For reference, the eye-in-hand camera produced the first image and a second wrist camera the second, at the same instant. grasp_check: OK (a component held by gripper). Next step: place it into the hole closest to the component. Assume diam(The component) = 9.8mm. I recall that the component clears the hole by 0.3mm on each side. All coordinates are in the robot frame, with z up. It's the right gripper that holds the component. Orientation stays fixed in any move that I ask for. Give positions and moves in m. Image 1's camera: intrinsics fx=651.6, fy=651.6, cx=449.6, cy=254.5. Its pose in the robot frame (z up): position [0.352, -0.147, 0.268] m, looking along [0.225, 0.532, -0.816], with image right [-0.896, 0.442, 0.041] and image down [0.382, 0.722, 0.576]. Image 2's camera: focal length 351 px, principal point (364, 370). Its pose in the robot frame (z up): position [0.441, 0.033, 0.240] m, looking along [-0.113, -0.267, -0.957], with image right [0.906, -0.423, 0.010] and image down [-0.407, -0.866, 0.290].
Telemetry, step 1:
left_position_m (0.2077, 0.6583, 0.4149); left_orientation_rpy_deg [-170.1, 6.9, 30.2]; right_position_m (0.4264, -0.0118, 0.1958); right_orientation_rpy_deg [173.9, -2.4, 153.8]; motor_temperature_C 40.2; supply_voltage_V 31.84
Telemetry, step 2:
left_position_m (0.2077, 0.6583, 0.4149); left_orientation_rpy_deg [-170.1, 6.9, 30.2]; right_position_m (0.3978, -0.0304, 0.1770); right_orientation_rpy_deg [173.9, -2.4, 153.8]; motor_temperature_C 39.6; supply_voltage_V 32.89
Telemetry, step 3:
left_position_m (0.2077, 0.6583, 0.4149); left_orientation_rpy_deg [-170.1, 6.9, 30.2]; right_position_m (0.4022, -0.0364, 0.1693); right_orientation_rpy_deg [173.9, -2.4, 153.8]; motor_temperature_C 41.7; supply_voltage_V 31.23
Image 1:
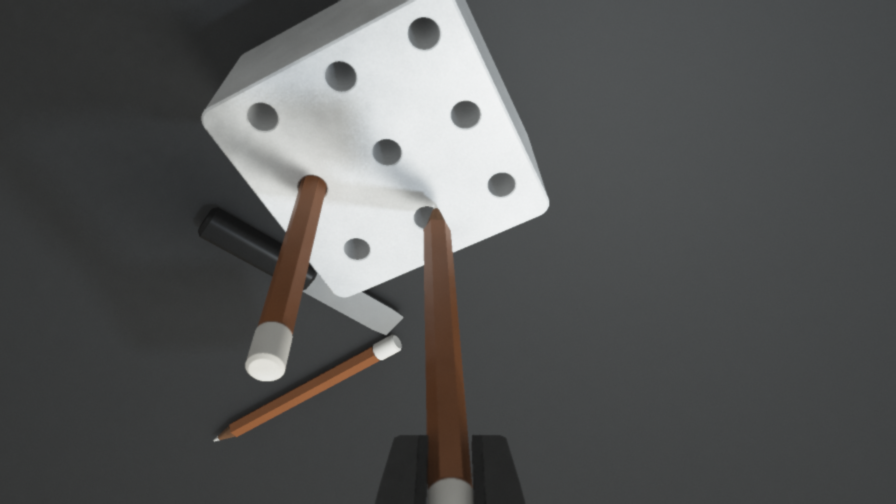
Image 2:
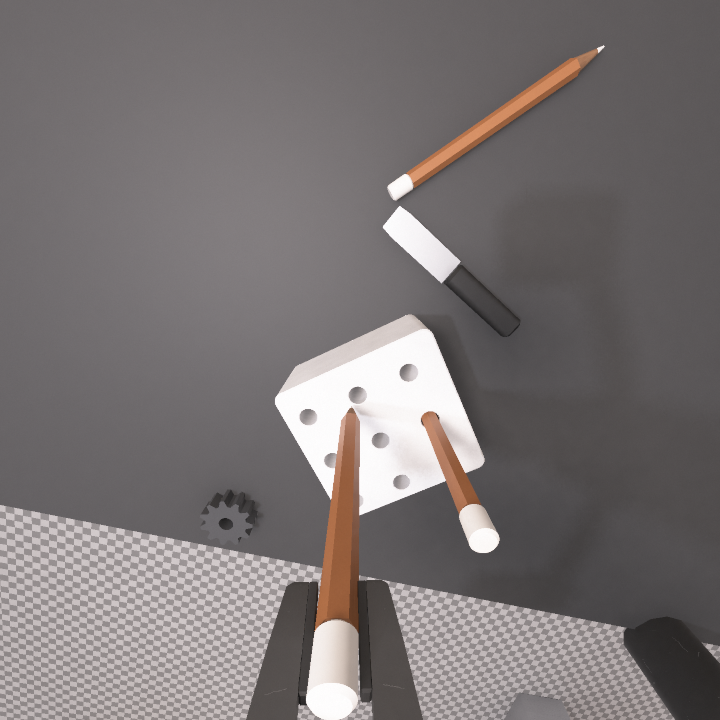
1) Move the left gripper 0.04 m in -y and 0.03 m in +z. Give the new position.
(0.2077, 0.6183, 0.4449)

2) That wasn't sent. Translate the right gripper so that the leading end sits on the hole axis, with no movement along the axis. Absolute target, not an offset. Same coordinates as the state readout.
(0.4080, -0.0323, 0.1693)

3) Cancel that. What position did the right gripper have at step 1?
(0.4264, -0.0118, 0.1958)
